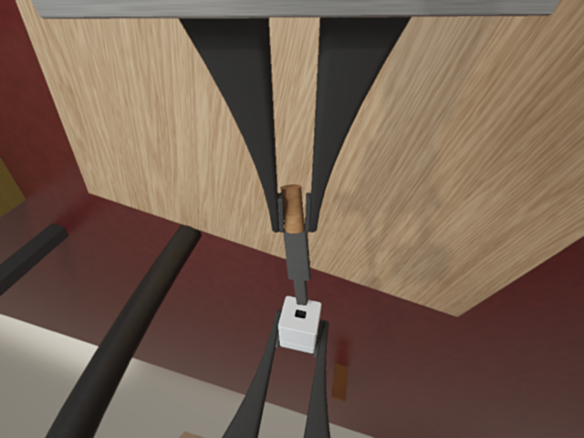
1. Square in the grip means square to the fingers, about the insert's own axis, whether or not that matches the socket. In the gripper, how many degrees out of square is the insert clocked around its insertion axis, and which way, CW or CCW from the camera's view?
14° CW

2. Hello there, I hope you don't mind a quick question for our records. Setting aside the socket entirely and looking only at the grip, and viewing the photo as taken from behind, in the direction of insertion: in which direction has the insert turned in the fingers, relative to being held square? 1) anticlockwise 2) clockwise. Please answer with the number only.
2

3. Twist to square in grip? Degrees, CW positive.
-14°

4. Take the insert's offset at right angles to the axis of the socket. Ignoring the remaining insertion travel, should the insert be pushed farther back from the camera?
No.

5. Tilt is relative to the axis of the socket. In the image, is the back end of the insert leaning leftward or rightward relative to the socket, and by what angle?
Leftward, 6°

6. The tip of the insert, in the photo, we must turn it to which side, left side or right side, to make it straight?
left

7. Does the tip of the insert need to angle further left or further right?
Further left

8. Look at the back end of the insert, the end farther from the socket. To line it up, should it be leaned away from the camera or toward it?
Toward it
